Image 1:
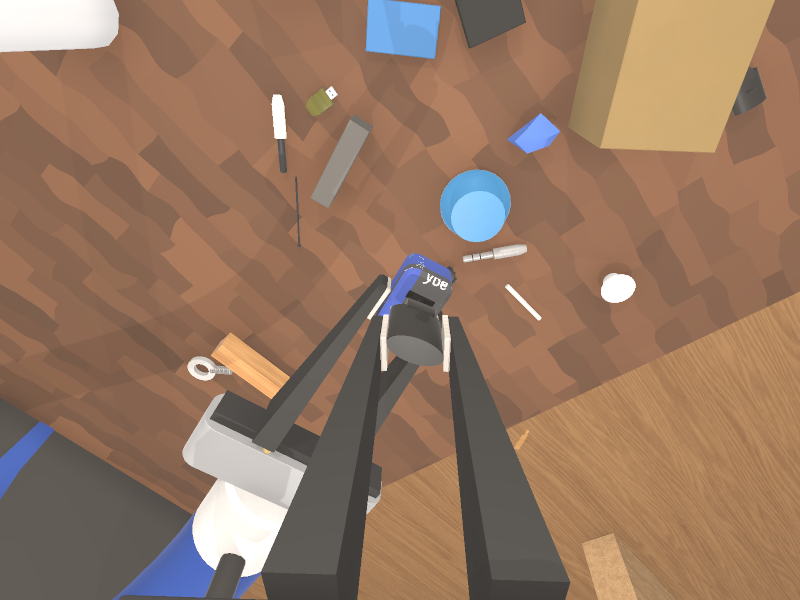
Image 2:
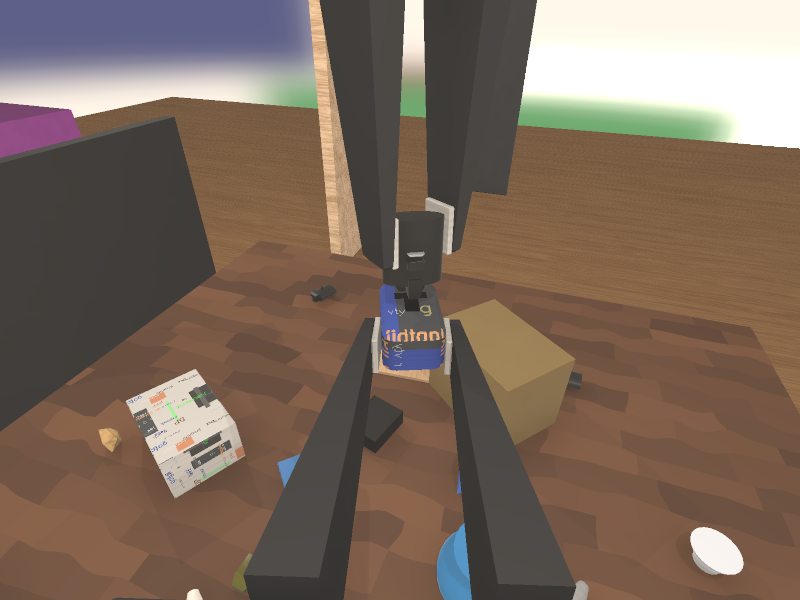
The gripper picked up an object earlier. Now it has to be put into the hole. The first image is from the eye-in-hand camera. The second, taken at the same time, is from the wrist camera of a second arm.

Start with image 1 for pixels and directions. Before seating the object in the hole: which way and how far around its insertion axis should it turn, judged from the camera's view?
clockwise 5°
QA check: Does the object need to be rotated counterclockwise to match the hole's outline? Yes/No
No
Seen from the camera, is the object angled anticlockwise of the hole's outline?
Yes
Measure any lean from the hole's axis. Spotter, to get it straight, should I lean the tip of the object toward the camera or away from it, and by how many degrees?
Toward the camera, 5°
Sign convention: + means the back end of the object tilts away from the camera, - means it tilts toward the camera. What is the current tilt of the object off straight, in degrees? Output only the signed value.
-5
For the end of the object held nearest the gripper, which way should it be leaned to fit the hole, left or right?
left
